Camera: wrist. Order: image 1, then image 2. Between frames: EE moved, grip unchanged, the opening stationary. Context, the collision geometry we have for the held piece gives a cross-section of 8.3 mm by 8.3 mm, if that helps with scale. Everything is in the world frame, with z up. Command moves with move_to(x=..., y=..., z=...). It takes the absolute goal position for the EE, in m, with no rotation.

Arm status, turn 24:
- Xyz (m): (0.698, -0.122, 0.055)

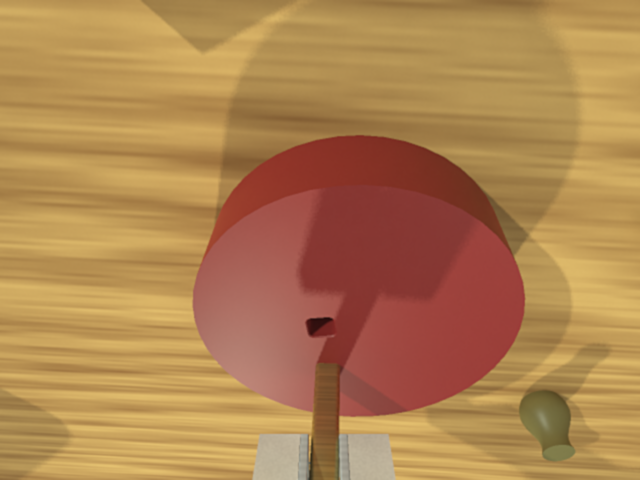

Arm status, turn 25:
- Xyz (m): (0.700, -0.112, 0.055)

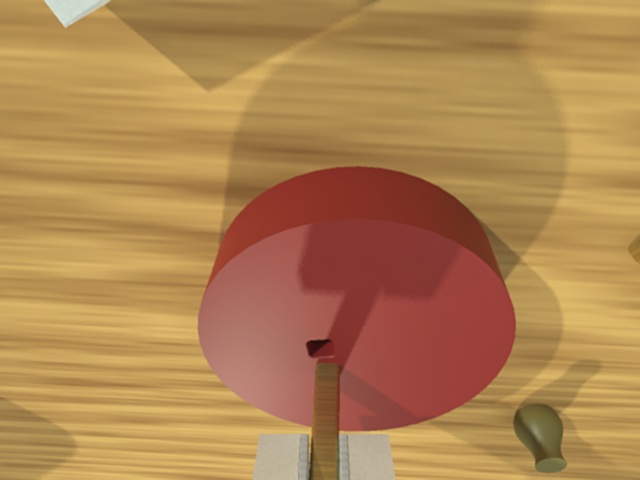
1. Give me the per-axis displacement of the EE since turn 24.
(0.002, 0.010, 0.000)

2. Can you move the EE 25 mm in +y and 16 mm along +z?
move_to(x=0.700, y=-0.087, z=0.071)

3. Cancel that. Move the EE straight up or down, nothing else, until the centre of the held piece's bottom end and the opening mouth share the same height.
move_to(x=0.700, y=-0.112, z=0.055)
